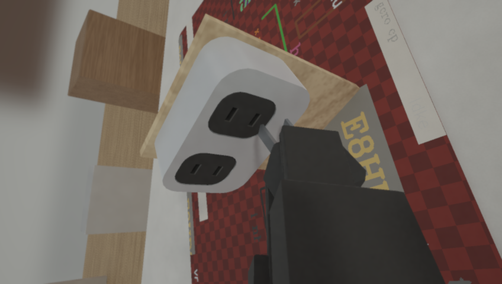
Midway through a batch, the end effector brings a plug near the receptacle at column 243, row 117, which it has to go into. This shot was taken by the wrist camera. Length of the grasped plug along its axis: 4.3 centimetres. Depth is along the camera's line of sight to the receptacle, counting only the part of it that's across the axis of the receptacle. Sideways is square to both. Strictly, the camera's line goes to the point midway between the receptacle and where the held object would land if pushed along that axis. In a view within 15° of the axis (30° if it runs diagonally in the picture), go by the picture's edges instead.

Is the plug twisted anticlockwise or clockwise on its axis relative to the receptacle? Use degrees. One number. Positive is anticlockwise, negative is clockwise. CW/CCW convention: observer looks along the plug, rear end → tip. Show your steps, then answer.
Across its tip, its midline runs from [258, 129] to [285, 123]
Matched to the receptacle, that would run from [261, 124] to [283, 128]
So it's rolled about 24° anticlockwise
So: 24

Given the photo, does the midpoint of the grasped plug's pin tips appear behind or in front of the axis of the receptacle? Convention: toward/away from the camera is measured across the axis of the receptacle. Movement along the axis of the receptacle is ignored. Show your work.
Tip at [272, 126], receptacle at [243, 117]
Gap along the axis ≈ 4.5 mm
Pushed straight in, it lands at [268, 119]
Its miss has a component of 14.3 px away from the viewer
Scale that way ≈ 1.46 px/mm
Offset = 14.3 / 1.46 = 9.8 mm
So: Behind

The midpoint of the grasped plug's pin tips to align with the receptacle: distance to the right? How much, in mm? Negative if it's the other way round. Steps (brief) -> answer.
Tip at [272, 126], receptacle at [243, 117]
Gap along the axis ≈ 4.5 mm
Pushed straight in, it lands at [268, 119]
Its miss has a component of 20.9 px to the right
Scale that way ≈ 2.24 px/mm
Offset = 20.9 / 2.24 = 9.3 mm
So: -9.3
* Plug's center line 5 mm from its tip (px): [278, 133]
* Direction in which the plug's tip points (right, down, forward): [-0.43, -0.67, 0.60]
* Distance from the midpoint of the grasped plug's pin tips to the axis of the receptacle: 13.5 mm
